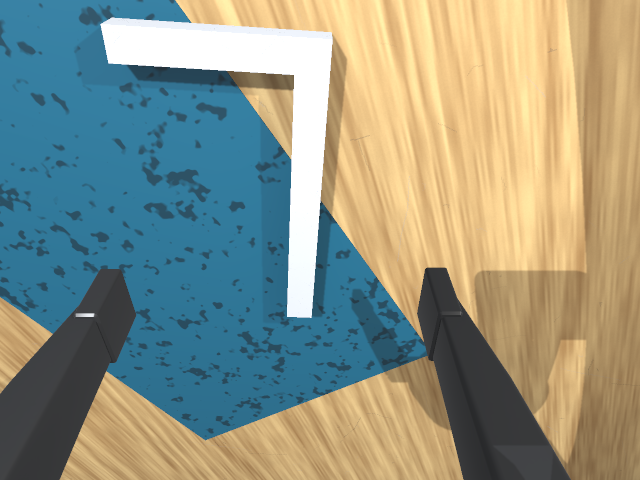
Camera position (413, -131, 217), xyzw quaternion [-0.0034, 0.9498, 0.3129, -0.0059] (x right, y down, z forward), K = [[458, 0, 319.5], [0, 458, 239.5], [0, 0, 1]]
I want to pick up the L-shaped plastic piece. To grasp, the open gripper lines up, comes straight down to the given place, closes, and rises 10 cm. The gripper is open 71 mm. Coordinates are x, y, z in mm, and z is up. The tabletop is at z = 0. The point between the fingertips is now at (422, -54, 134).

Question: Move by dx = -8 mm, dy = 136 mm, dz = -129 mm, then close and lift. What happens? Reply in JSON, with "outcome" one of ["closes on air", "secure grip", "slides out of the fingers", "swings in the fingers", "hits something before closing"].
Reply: {"outcome": "secure grip"}

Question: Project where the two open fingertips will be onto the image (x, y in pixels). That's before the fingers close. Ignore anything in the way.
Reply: (257, 309) and (366, 309)

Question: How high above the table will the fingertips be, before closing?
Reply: 4 mm

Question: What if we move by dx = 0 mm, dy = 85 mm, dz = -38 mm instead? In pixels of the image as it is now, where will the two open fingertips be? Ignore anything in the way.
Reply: (207, 378) and (375, 377)

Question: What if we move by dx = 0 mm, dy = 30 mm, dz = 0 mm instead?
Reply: (154, 369) and (405, 368)

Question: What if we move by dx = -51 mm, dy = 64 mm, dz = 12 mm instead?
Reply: (332, 471) and (562, 469)

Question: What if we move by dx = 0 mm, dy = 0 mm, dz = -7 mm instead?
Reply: (138, 274) and (415, 272)

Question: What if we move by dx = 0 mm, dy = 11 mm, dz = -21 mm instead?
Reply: (161, 271) and (402, 270)

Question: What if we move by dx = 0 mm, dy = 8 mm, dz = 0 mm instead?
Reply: (137, 314) and (416, 313)

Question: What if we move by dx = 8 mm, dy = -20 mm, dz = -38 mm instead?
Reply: (126, 147) and (376, 147)

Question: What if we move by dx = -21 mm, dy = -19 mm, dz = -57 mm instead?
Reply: (241, 126) and (461, 126)
